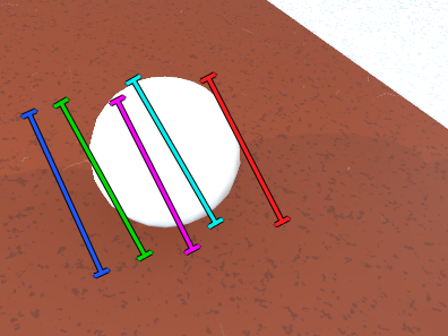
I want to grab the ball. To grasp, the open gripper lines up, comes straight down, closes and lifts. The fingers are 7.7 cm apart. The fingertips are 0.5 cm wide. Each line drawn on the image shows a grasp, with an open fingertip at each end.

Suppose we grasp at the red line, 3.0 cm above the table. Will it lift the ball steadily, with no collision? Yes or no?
No
